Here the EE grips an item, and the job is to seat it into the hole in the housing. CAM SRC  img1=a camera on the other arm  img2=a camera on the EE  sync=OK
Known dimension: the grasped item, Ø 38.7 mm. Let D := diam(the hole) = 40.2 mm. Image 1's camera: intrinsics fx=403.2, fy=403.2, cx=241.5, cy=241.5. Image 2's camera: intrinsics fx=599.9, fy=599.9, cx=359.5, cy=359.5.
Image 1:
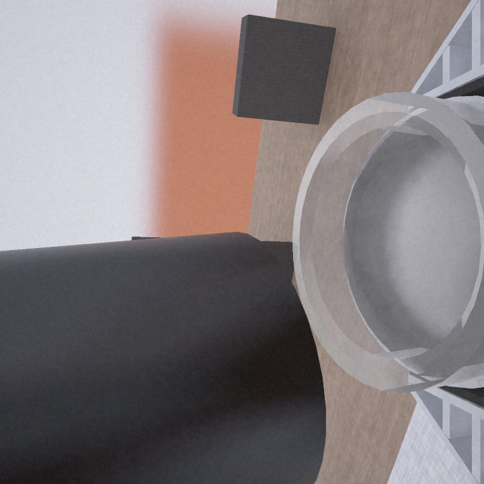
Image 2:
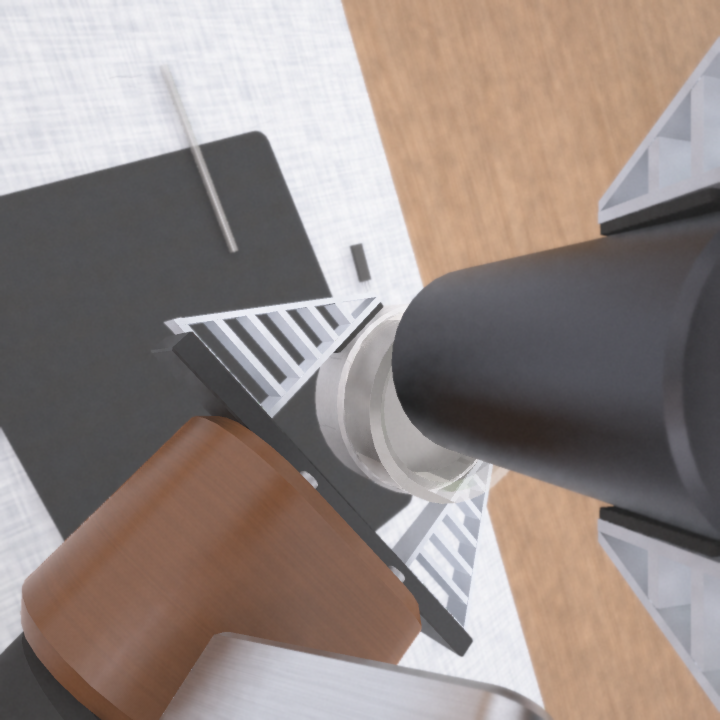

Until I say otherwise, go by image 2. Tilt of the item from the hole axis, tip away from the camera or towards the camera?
Away
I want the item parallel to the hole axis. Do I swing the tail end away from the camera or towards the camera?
Away
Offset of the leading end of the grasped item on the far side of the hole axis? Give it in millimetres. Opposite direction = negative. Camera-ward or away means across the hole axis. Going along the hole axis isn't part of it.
-13.9
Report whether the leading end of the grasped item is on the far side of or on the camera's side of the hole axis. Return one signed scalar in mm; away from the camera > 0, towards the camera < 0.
-13.9
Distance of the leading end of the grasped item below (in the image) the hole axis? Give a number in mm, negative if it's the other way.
-10.9
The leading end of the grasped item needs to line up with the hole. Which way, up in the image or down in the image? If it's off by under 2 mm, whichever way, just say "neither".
Down
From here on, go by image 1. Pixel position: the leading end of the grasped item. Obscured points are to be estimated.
(245, 358)
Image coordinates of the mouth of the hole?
(365, 242)
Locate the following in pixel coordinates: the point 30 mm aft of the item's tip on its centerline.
(22, 411)
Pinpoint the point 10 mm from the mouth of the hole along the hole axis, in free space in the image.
(318, 242)
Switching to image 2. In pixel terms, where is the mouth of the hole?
(457, 405)
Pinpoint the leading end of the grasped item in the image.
(476, 360)
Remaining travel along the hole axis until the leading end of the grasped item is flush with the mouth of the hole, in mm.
23.3 mm
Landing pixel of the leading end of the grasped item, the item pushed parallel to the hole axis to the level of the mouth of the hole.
(418, 355)
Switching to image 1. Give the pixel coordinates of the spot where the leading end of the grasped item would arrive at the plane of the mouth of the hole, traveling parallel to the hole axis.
(367, 342)
